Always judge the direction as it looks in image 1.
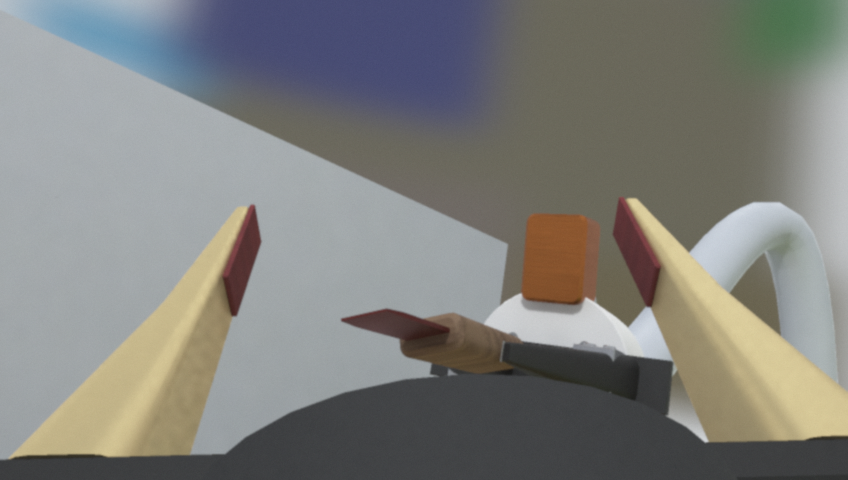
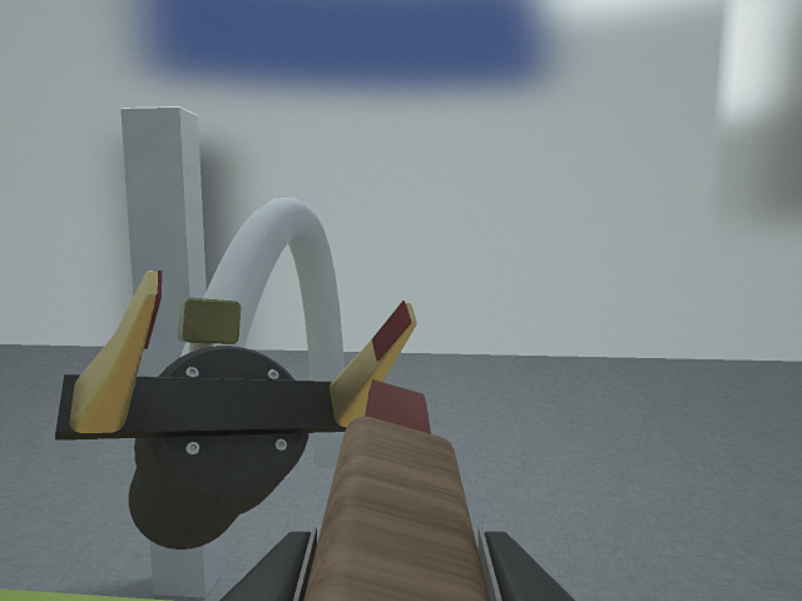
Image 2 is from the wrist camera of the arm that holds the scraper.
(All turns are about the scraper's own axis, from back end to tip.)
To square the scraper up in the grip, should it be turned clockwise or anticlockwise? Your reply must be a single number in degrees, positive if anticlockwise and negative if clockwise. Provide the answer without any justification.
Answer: -17
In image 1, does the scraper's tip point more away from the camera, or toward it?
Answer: Toward
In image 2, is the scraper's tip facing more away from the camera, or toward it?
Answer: Away
